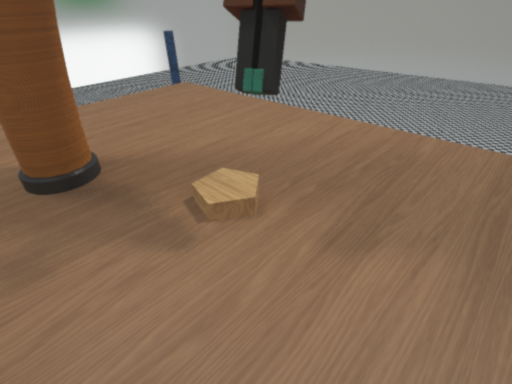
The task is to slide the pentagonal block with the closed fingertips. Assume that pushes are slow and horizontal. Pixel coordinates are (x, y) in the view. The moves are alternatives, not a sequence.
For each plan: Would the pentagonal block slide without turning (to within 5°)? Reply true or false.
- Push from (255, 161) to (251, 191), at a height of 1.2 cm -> false
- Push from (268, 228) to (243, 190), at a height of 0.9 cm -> false
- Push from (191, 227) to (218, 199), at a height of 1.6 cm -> true
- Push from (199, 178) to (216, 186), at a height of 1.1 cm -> true
